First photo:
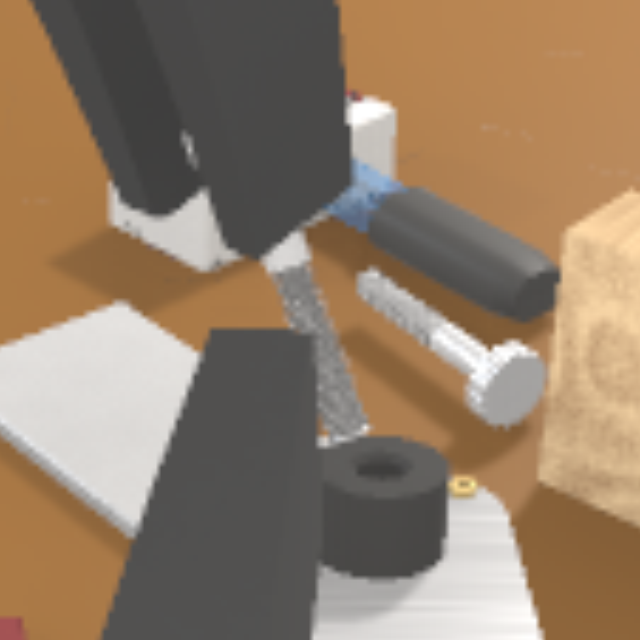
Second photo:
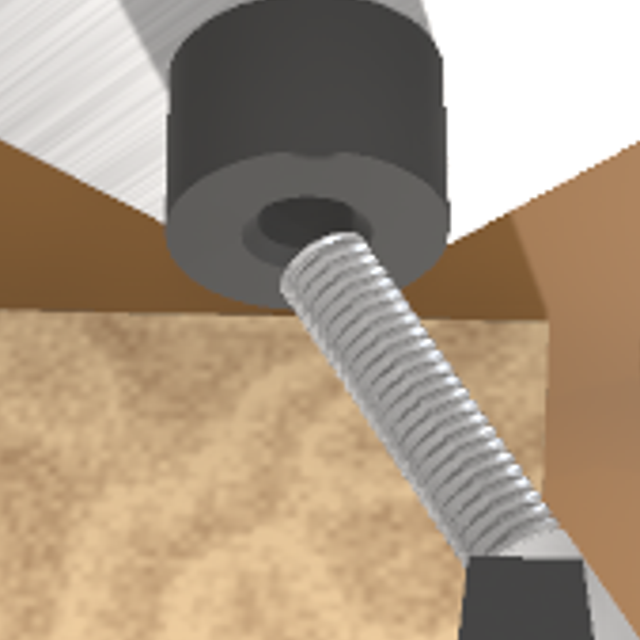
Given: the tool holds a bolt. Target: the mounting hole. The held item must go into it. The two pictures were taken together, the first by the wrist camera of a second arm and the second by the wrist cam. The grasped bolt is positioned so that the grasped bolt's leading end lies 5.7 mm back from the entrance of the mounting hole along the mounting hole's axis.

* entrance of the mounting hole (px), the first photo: (381, 465)
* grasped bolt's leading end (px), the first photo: (350, 436)
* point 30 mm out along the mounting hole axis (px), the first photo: (391, 248)
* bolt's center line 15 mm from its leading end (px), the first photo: (310, 325)
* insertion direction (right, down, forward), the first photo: [-0.04, 0.92, 0.38]
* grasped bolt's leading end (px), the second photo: (321, 263)
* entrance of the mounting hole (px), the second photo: (306, 234)
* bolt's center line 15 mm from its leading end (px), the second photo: (449, 453)
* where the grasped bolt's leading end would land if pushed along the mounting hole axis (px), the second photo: (320, 185)
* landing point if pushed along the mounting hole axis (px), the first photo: (348, 476)

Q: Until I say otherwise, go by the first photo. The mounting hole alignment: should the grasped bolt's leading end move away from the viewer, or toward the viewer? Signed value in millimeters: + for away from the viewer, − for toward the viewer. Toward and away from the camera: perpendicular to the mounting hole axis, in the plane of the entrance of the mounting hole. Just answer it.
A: +4

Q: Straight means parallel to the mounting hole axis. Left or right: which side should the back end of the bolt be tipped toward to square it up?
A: Right

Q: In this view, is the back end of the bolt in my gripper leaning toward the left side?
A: Yes

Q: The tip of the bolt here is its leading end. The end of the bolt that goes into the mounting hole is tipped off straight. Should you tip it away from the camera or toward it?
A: away

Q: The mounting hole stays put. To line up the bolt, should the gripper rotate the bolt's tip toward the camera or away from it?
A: Rotate the tip 19° away from the camera.

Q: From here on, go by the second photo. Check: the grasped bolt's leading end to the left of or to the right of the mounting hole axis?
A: right

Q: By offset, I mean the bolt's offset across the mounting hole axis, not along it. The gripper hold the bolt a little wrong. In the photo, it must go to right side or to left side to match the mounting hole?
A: Left side

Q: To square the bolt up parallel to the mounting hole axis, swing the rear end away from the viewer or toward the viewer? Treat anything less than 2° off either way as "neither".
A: neither
